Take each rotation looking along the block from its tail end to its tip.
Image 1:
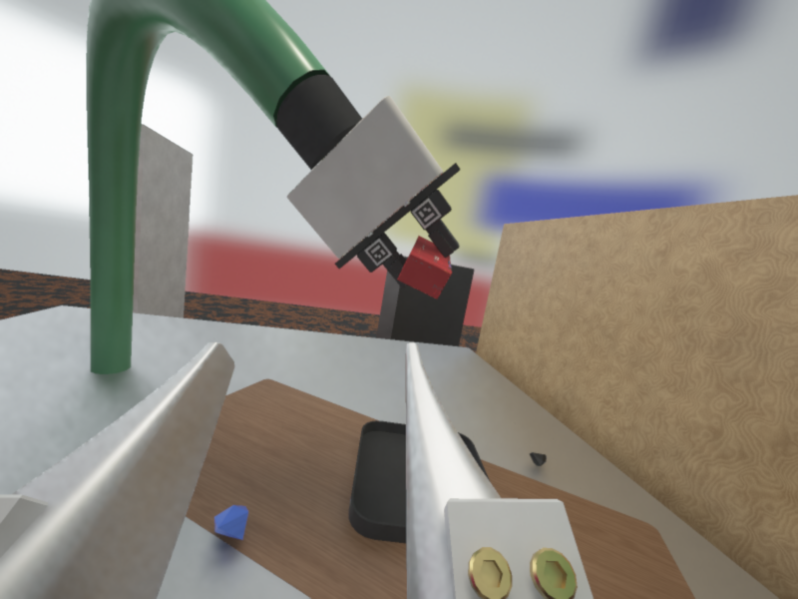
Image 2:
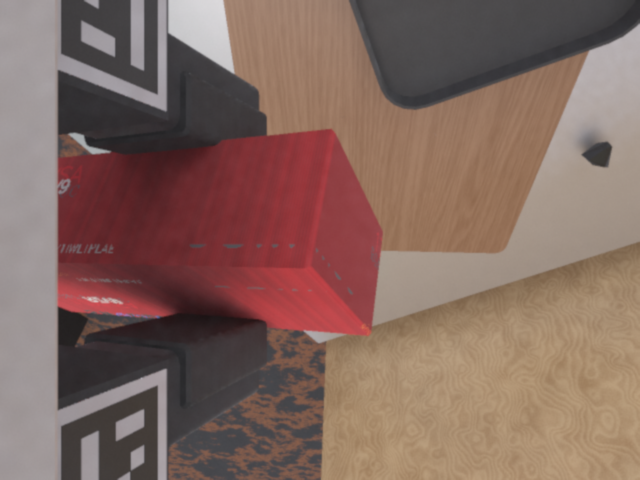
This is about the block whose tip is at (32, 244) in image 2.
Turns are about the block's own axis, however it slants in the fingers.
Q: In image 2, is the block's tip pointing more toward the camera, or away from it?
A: away
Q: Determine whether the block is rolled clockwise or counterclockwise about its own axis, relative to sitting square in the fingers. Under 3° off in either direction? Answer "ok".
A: clockwise
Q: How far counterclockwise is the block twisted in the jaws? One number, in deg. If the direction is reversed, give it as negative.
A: -26
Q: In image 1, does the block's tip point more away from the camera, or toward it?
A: toward
